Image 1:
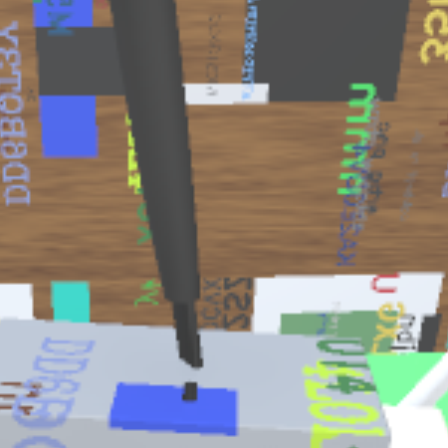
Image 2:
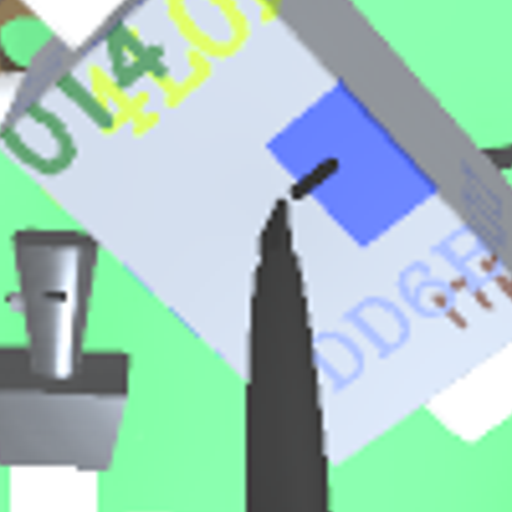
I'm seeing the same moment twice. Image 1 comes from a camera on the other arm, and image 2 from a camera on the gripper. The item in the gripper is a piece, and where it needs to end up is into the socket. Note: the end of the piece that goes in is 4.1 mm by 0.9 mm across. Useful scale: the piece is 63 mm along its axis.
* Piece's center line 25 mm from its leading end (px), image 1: (150,61)
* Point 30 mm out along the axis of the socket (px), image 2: (284,418)
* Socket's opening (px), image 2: (314,178)
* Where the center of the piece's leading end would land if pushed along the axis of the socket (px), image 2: (275,212)
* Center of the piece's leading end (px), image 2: (274,220)
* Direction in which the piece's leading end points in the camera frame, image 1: [0.12, 0.89, 0.44]
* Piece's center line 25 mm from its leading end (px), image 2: (285,465)
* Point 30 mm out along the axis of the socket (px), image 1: (208,8)
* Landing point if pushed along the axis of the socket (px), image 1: (190,373)
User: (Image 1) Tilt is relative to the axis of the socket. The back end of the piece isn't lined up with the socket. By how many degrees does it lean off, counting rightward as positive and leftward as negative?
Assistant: -10°
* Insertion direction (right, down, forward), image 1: [-0.05, 0.88, 0.46]
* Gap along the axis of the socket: 1 mm
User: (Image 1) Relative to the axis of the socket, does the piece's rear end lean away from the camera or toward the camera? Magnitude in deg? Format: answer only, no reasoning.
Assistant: Away, 2 degrees
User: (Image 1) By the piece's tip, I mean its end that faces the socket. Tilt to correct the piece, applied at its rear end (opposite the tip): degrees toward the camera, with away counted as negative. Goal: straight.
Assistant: 2°
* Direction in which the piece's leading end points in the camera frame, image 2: [-0.06, -0.75, 0.66]
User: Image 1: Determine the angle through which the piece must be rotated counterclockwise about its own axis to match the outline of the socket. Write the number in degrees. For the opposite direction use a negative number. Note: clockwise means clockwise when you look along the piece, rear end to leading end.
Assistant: -25
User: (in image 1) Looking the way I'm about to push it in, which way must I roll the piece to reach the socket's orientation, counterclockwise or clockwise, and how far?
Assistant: Clockwise, 25°.
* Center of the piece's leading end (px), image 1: (191,361)
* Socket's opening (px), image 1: (190,391)
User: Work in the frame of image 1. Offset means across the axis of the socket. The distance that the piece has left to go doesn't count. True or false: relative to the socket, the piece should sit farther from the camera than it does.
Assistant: False
